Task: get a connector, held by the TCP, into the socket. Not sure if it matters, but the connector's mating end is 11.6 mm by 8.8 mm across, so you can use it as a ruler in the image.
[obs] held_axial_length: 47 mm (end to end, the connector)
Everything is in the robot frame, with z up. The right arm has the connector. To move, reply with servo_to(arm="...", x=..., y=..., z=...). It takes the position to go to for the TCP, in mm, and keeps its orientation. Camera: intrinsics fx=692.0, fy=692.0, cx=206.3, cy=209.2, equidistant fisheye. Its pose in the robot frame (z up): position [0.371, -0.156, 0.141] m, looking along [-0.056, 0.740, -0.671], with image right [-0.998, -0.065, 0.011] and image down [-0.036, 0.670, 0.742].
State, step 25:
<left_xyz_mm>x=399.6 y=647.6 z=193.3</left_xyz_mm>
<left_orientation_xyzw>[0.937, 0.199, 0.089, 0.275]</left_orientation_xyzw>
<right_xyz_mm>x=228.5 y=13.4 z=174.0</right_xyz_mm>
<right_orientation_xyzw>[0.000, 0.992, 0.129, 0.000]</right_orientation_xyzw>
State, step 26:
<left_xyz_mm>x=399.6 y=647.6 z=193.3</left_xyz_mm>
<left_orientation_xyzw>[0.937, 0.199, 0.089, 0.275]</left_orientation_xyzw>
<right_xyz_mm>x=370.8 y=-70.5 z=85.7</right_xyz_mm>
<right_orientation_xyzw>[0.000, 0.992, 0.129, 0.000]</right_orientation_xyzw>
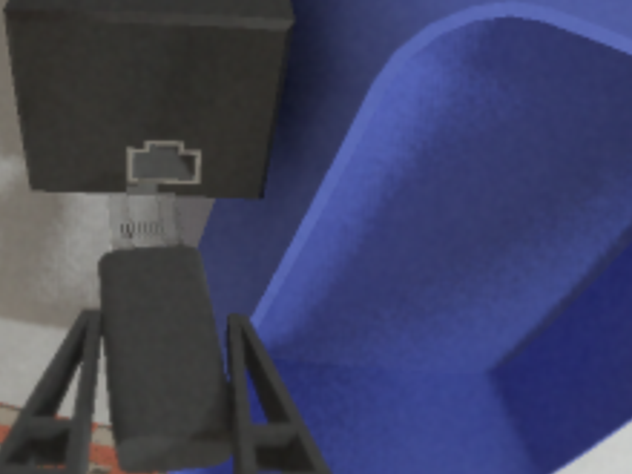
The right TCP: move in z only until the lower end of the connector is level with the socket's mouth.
servo_to(arm="right", x=370.8, y=-70.5, z=72.6)
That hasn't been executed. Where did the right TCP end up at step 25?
x=228.5 y=13.4 z=174.0
